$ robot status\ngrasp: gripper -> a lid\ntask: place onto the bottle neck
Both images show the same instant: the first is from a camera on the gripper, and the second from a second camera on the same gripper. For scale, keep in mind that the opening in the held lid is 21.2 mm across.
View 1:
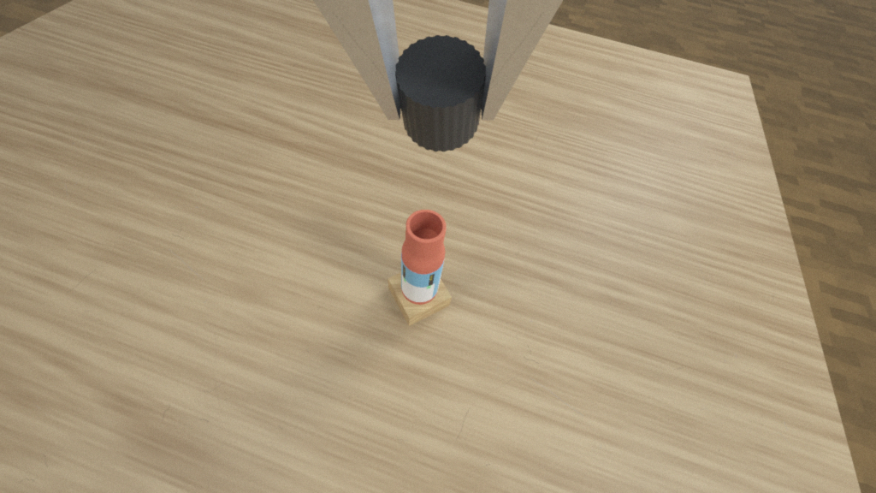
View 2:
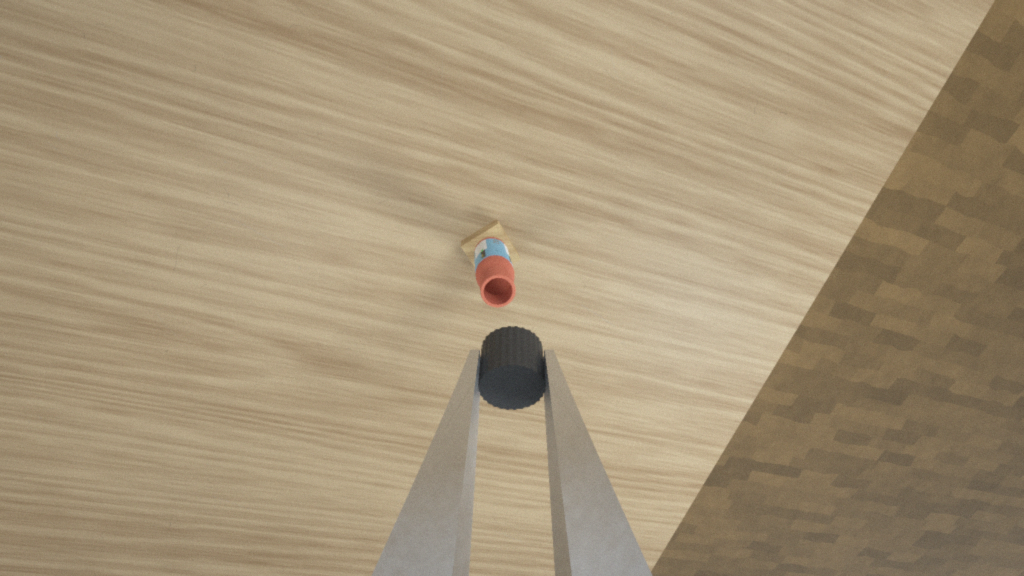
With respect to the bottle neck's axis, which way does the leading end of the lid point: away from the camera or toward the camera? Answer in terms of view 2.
Toward
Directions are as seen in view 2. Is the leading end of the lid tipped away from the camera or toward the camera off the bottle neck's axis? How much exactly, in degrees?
13 deg toward
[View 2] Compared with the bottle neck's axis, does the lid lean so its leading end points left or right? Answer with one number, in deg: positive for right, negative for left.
8
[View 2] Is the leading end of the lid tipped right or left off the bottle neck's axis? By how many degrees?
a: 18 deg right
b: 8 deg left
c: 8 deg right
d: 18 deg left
c
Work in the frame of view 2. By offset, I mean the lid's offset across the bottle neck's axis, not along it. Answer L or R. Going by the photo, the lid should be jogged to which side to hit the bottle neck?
L
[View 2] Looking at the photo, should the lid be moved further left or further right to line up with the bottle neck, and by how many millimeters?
Further left, 1.2 mm
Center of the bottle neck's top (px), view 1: (426, 225)
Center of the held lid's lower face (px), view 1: (441, 119)
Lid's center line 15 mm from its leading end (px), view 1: (440, 85)
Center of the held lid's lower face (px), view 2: (511, 348)
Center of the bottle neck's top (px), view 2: (498, 291)
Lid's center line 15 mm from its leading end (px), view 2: (511, 377)
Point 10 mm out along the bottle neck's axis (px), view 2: (499, 298)
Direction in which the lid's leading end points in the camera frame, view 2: [0.00, -0.59, 0.81]
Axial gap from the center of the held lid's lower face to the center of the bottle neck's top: 61.1 mm
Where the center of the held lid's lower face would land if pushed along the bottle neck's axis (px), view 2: (500, 291)
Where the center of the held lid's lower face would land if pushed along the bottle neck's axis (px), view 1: (428, 225)
